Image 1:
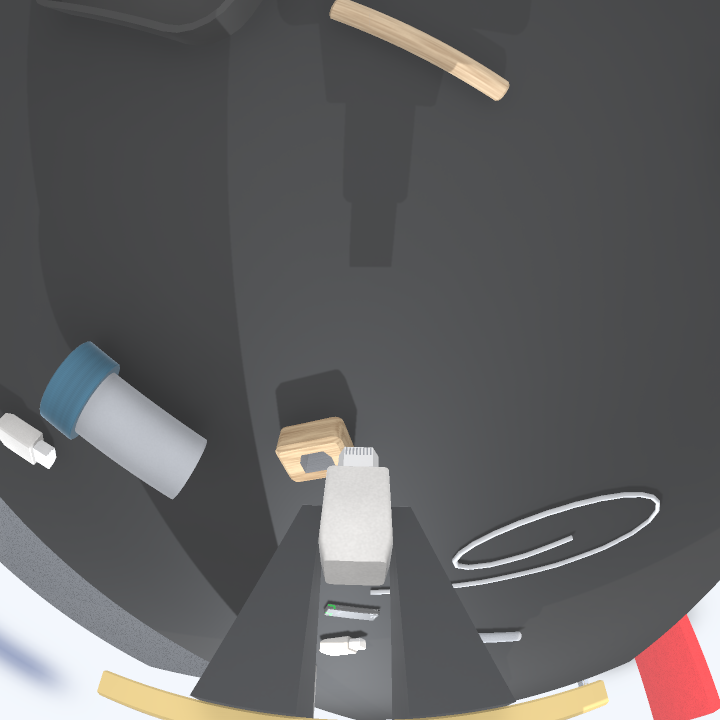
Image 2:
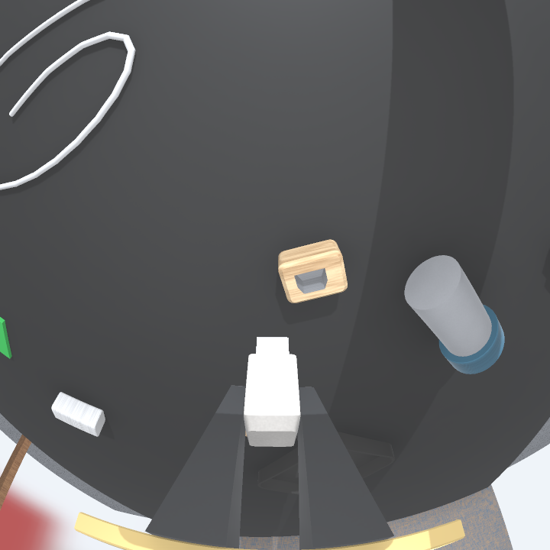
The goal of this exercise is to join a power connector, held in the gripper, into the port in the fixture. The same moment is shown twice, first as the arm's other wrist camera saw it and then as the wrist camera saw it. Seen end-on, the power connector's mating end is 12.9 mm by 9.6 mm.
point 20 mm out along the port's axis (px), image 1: (311,500)
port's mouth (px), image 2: (312,281)
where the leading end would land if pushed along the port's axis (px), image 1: (359,423)
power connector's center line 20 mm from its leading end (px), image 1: (357,503)
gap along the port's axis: 18 mm
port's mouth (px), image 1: (316,462)
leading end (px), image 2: (272,344)
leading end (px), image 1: (358,457)

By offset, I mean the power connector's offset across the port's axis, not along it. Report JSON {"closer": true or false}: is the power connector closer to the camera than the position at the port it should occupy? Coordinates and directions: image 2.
{"closer": false}

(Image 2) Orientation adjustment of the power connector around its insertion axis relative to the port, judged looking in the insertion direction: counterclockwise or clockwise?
counterclockwise

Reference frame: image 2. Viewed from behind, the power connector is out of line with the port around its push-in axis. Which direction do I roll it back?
Counterclockwise
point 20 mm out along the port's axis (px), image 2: (317,308)
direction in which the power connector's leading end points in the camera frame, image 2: [0.00, -0.53, 0.85]

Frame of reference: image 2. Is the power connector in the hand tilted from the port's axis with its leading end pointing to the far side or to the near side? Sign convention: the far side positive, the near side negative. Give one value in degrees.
-3

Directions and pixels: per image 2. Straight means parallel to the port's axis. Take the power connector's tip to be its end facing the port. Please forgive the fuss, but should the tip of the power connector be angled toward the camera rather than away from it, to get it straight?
No
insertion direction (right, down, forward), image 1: [0.01, -0.49, 0.87]
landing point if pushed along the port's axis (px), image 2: (273,319)

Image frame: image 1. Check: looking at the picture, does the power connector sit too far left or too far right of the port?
Too far right

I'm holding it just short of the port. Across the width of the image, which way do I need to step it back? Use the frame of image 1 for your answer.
To the left.
